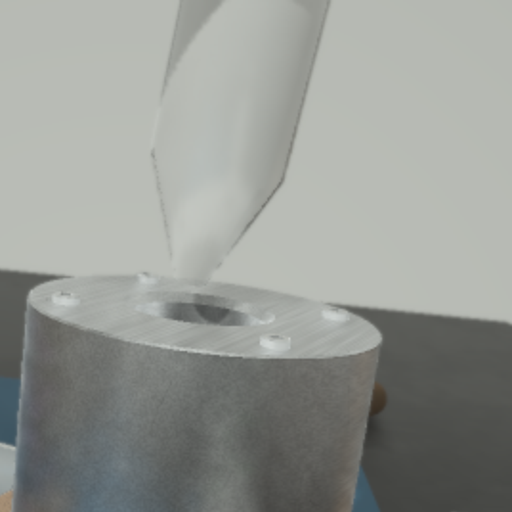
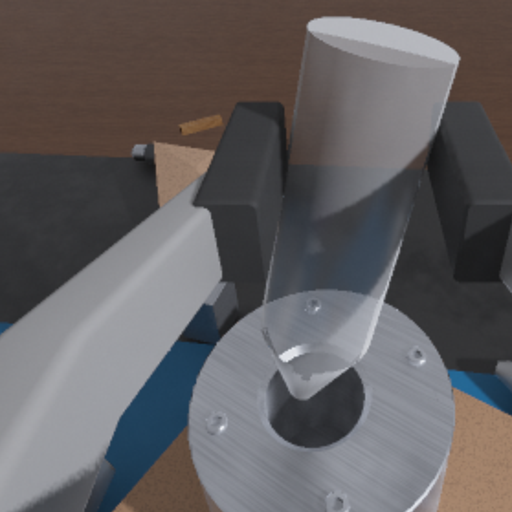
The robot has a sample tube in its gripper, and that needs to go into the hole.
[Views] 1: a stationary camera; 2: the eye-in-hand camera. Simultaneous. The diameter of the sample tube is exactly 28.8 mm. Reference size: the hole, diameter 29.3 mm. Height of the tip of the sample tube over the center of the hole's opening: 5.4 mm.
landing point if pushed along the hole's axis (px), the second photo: (302, 398)
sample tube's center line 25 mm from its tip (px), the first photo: (216, 168)
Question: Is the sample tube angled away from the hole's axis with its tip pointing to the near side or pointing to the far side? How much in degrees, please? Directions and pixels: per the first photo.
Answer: 11° to the far side
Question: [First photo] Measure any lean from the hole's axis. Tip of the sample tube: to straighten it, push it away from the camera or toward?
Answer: Toward
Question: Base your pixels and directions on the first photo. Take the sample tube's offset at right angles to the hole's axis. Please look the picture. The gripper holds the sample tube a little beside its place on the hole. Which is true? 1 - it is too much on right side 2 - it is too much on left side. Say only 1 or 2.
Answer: 2
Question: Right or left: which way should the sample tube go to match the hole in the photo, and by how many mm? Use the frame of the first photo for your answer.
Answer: Right, 2.6 mm
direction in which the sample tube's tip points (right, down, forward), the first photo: [-0.19, 0.85, 0.49]
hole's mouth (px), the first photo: (199, 307)
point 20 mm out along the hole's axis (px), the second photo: (312, 349)
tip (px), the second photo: (301, 388)
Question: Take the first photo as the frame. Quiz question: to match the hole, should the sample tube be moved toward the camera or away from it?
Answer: Toward it
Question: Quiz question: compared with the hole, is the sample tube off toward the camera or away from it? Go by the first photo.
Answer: Away from it
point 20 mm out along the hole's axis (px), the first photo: (210, 215)
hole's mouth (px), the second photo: (314, 391)
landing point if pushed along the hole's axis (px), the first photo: (187, 303)
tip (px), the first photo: (190, 279)
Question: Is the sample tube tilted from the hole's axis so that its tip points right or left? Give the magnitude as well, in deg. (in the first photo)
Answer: 6° left
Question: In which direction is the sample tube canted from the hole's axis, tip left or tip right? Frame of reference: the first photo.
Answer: left
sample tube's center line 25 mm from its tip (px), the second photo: (316, 326)
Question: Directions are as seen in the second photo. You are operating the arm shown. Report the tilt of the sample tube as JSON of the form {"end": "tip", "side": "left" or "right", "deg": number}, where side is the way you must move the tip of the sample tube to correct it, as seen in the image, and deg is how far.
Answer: {"end": "tip", "side": "right", "deg": 12}
